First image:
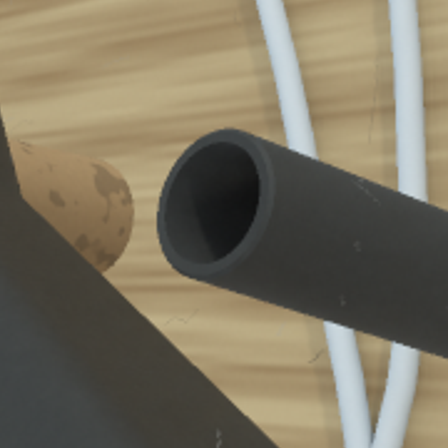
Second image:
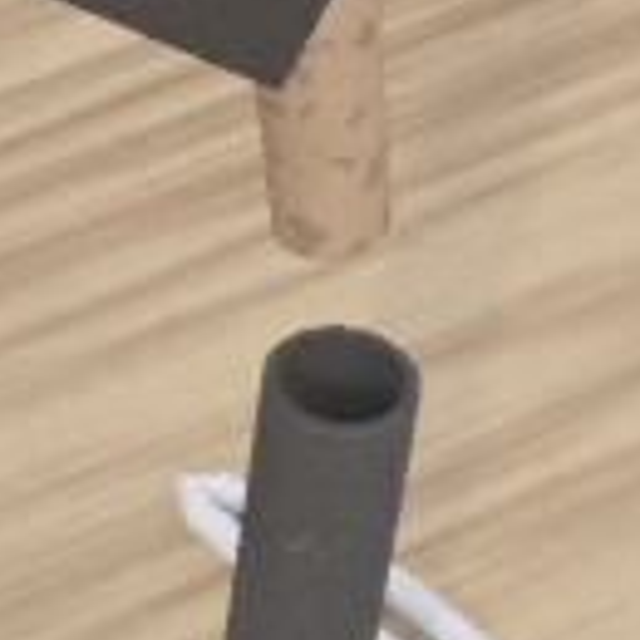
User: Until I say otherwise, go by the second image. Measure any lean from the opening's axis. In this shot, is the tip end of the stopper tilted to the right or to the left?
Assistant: It's tilted to the right.

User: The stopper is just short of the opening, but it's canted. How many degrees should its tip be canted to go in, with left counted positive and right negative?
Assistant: +11°

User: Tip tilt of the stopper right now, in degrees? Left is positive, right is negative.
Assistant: -11°

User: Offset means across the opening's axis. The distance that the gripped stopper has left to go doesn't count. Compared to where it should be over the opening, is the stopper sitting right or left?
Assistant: left

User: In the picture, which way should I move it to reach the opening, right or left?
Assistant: right

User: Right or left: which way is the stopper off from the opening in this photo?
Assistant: It's off to the left.

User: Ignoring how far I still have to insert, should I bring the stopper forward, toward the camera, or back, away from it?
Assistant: I should bring it forward.

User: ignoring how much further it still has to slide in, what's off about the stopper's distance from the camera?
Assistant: it's too far
